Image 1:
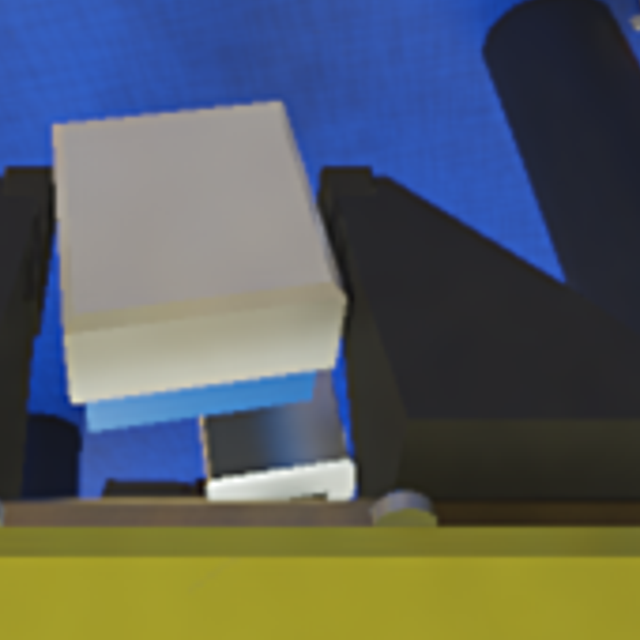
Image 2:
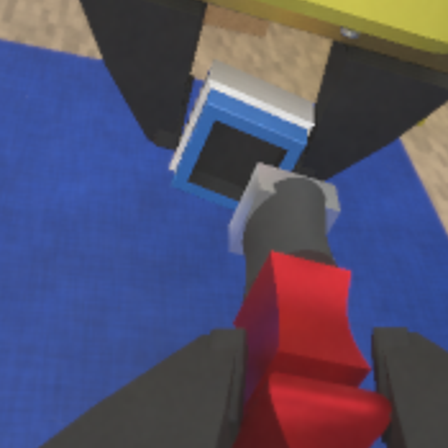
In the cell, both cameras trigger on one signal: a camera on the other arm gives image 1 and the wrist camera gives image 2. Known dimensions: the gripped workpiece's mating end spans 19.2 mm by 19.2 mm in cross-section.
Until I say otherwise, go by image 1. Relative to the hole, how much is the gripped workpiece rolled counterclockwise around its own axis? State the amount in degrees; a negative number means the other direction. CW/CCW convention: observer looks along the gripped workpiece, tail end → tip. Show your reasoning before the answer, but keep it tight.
Across its tip, its midline runs from (202, 413) to (333, 392)
Matched to the hole, that would run from (202, 416) to (332, 390)
So it's rolled about 3° counterclockwise
Final answer: 3
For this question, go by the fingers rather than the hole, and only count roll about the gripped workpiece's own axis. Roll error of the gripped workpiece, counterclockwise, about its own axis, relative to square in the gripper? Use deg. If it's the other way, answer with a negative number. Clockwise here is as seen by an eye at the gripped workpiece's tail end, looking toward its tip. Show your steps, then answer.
Across its tip, its midline runs from (202, 413) to (333, 392)
Square in the fingers, that would run from (204, 386) to (333, 420)
So it's rolled about 24° clockwise
Final answer: -24
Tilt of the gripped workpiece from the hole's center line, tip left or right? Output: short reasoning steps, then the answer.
Tip at (267, 403)
30 mm back along its center line: (277, 494)
If it were straight, that would be at (256, 506)
The difference has a component of 20.2 px right
At about 6.41 px/mm, that's 20.2 / 6.41 = 3.2 mm
Its tail end leans asin(3.2 / 30) = 6° that way, so its tip points left
Final answer: left
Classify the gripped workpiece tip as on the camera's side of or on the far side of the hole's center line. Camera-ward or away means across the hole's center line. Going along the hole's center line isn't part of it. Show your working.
Image 1: tip at (267, 403), hole at (185, 318)
Image 2: tip at (281, 202), hole at (236, 166)
Let g be the gap along the axis, d the offset away from image 1's camera, and s the offset to the right in image 1
s ≈ 11.7 mm
In image 1 it looks 10.9 mm out along the axis: 0.55 g - 0.83 d + 0.07 s = 10.9
In image 2 it looks 6.9 mm out along the axis: 0.52 g + 0.85 d + 0.02 s = 6.9
Solving: g = 15.7 mm, d = -1.8 mm
Final answer: camera's side
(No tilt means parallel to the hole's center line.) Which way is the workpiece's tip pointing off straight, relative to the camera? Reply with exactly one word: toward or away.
toward
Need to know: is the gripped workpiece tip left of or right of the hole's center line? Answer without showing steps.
right
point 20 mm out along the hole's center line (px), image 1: (184, 401)
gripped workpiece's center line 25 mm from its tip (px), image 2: (288, 279)
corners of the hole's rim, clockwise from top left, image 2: (215, 119), (288, 150), (256, 208), (187, 181)
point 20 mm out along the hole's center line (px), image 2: (229, 211)
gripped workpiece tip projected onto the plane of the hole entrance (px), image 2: (282, 168)
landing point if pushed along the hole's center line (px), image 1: (274, 337)
